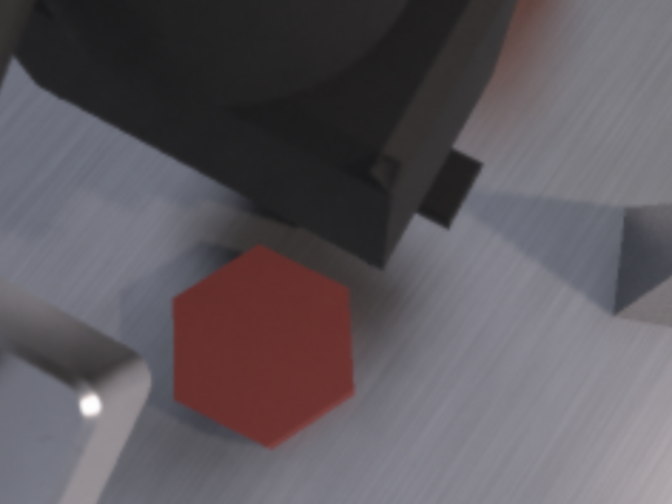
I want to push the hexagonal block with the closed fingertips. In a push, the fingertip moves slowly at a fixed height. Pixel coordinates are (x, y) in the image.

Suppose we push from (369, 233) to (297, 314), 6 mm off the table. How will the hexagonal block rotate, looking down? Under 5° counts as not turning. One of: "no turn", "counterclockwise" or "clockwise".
no turn
